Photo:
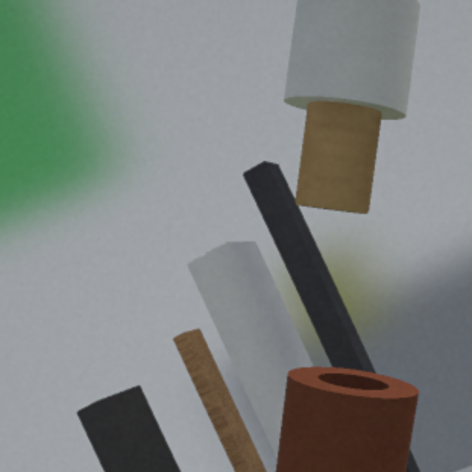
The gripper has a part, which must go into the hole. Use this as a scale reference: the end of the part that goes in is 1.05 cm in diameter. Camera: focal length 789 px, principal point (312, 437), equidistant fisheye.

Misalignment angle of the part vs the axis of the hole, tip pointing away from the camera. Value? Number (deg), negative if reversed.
0

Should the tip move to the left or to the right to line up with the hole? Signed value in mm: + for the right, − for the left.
6.6

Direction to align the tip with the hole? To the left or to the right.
right

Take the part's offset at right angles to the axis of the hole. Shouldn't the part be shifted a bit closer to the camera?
No

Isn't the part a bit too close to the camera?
Yes

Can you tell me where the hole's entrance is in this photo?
(353, 381)

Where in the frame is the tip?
(331, 209)

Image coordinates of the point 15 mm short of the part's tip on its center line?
(345, 105)

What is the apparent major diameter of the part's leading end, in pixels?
71

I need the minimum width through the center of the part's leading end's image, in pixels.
1

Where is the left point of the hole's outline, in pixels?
(317, 376)

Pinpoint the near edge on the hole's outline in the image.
(353, 388)

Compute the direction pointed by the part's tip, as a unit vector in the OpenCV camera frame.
[-0.13, 0.96, 0.27]

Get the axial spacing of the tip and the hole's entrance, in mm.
26.1

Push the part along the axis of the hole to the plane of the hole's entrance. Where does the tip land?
(308, 389)

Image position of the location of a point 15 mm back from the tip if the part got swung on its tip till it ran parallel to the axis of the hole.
(345, 105)
